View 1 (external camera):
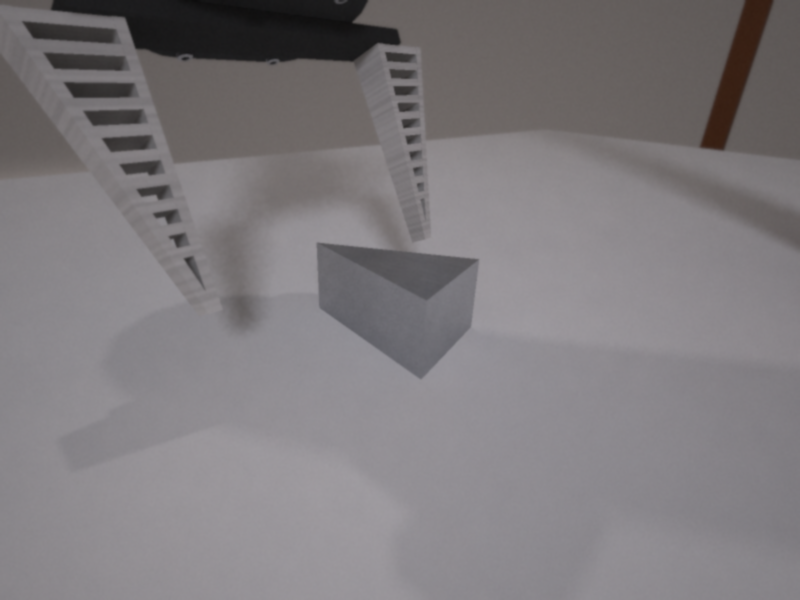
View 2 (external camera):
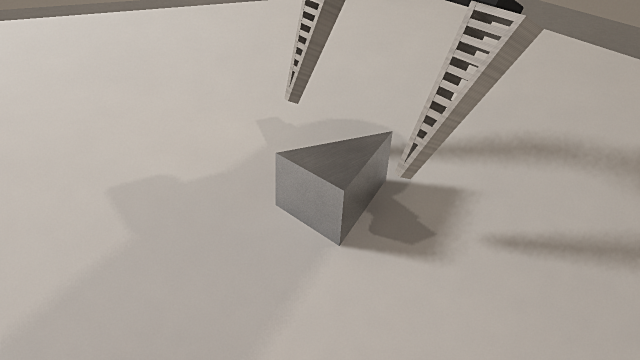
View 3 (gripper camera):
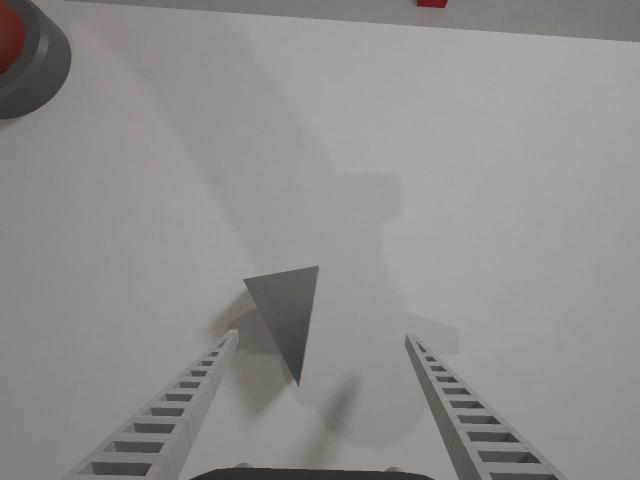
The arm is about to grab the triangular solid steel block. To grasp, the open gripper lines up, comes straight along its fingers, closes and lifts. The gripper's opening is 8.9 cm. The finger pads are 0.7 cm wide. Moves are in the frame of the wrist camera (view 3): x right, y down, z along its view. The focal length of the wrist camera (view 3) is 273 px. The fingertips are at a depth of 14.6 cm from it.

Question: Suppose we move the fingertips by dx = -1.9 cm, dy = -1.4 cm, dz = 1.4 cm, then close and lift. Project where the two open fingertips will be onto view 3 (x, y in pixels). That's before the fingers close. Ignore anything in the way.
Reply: (212, 304) and (364, 307)

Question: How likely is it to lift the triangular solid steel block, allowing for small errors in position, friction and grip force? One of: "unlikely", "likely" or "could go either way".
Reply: likely
